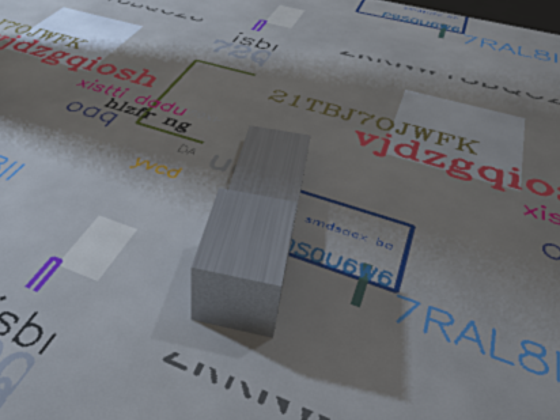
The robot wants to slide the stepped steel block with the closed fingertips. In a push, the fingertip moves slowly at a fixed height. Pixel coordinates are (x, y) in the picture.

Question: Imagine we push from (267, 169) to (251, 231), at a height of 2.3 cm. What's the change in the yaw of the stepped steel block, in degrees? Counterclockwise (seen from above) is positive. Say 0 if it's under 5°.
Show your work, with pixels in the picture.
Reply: In the picture, it goes mostly down.
The center of mass is at (253, 228). Projected to the push's height, it's at (255, 215).
The push's line passes through the center of mass.
Pushing down, through the center of mass, slides it with almost no turn.
Answer: 0
